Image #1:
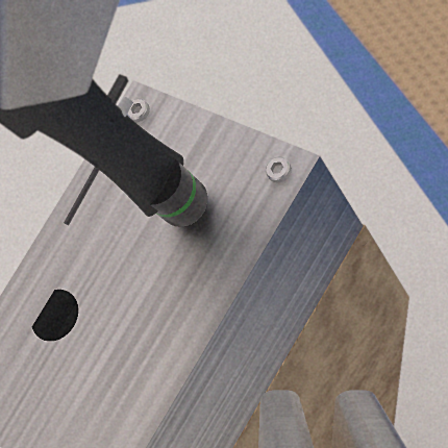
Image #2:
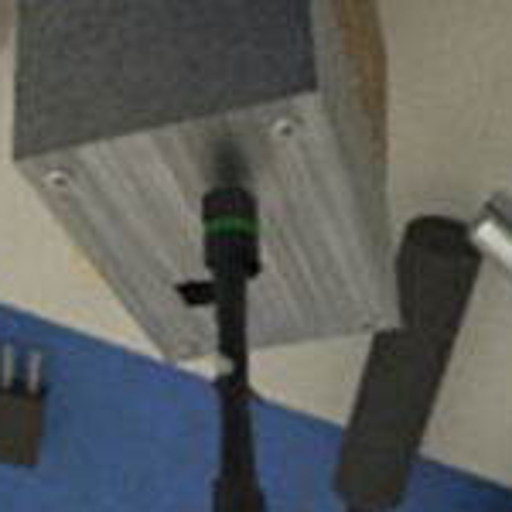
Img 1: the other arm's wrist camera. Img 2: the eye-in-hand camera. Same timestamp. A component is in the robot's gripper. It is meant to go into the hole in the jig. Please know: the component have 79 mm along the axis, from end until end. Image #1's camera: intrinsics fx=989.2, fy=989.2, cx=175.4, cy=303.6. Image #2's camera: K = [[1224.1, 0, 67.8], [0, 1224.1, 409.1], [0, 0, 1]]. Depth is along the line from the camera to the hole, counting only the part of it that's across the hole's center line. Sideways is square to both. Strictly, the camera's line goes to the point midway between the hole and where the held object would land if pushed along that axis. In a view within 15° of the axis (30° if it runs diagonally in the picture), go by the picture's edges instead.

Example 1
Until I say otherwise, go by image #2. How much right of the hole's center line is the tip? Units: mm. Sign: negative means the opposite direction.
+5.3
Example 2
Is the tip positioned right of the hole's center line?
yes
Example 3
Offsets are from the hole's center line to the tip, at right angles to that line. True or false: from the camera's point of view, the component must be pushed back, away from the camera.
True
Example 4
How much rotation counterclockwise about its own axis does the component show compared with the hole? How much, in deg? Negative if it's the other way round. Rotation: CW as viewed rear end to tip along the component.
+0.8
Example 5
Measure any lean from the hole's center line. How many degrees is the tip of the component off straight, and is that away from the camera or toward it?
3.2°, toward the camera
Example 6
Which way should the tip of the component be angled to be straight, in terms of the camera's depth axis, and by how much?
Away from the camera, 3.2°
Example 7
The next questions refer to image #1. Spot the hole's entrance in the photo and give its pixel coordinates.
[54, 315]
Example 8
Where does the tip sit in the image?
[184, 203]
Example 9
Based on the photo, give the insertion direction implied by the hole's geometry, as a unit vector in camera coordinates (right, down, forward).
[0.40, 0.32, 0.86]
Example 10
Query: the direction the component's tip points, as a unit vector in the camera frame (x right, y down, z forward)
[0.44, 0.28, 0.85]
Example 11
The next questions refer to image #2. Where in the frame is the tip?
[226, 202]
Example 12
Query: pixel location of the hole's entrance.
[197, 293]
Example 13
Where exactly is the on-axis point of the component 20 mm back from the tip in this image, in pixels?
[231, 323]
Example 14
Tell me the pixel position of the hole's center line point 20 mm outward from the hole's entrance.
[200, 397]
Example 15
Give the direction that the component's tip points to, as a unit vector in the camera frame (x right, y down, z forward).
[0.00, -0.94, 0.34]
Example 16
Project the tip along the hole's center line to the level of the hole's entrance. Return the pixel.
[225, 190]
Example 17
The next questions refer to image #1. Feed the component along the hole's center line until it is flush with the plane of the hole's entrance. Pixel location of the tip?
[189, 207]
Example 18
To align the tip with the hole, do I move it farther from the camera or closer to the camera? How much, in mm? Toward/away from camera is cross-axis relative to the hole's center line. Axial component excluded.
9.1 mm farther
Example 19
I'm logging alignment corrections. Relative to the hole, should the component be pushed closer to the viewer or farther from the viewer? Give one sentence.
It should be pushed farther from the viewer.
